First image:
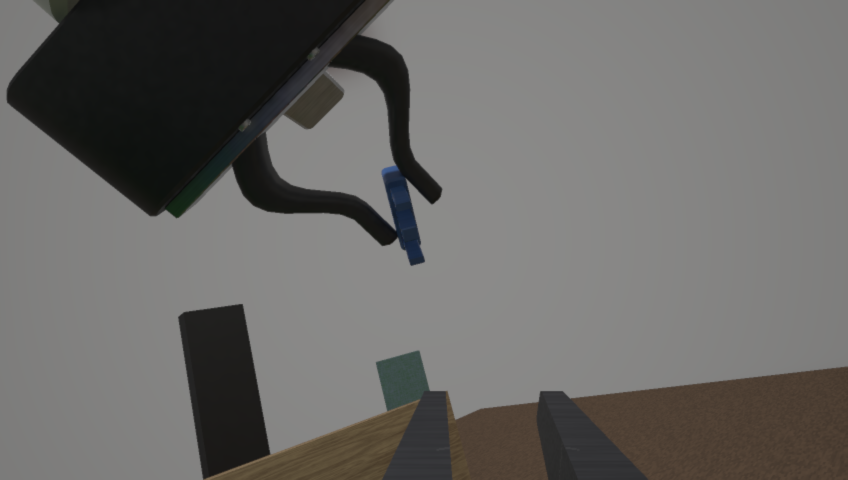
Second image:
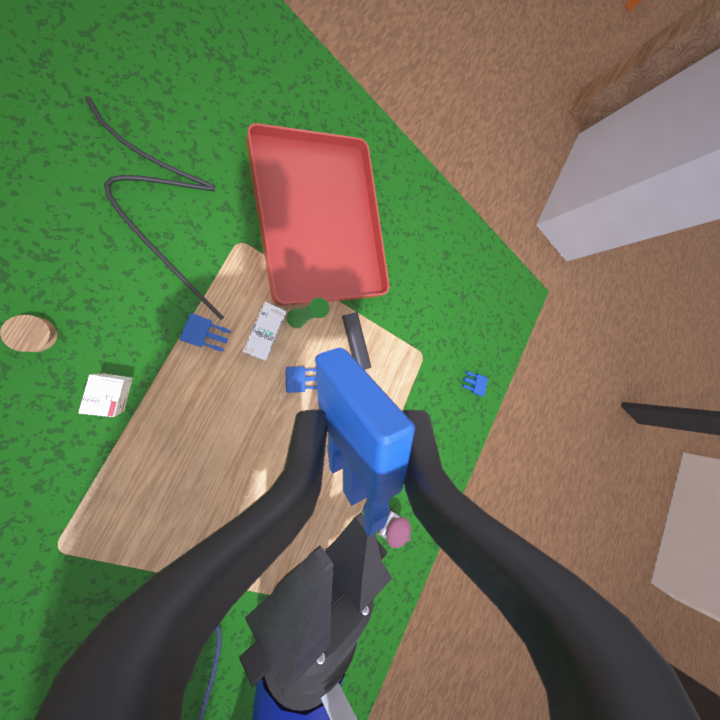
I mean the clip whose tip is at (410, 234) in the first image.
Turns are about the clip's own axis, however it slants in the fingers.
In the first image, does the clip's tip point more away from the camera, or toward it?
Toward
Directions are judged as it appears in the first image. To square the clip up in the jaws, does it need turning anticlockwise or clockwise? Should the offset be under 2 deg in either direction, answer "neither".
Anticlockwise
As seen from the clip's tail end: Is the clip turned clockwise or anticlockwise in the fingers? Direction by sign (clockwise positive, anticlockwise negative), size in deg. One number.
-30
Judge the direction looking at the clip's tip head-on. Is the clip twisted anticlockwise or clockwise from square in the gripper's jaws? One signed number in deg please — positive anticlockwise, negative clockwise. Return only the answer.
-30
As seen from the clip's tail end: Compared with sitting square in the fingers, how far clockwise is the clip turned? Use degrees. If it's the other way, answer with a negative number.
-30
